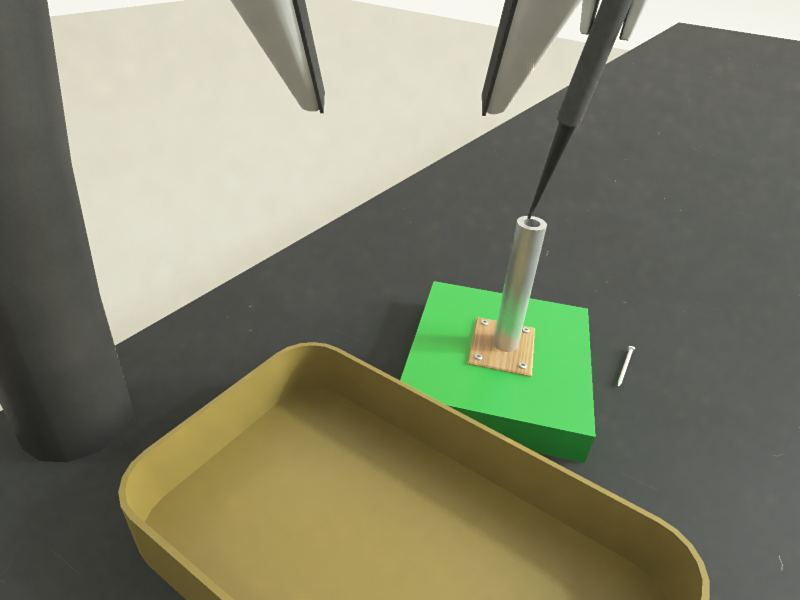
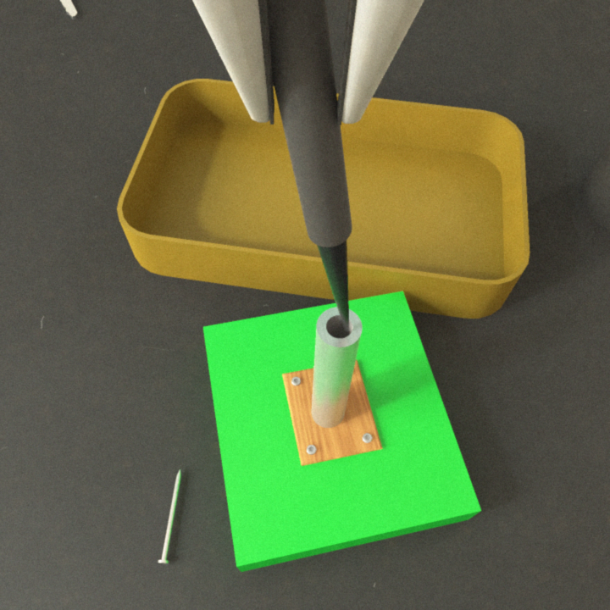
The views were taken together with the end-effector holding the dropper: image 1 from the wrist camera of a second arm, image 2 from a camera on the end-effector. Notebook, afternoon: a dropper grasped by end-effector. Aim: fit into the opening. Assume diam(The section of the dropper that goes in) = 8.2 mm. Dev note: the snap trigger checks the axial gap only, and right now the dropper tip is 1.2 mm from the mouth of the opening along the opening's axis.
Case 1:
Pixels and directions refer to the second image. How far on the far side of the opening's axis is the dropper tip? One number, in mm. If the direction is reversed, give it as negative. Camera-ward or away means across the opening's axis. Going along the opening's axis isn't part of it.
-1
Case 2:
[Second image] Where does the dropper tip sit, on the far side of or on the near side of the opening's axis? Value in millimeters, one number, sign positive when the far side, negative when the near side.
-1
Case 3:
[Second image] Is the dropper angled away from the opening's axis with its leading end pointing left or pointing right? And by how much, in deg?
right, 8.9 deg
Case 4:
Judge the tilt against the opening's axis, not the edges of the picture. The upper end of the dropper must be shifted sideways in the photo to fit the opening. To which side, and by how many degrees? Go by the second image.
Right, 8.9°
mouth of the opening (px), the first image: (531, 222)
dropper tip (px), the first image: (528, 218)
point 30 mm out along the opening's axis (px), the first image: (544, 166)
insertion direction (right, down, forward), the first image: [-0.06, 0.80, 0.59]
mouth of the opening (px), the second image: (339, 326)
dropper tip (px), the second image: (346, 329)
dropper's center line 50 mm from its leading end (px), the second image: (330, 234)
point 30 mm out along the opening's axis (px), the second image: (346, 275)
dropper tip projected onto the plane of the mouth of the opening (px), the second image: (346, 331)
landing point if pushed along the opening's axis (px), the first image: (528, 220)
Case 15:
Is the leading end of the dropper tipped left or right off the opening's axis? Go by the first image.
left
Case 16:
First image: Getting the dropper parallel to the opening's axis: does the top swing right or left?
left
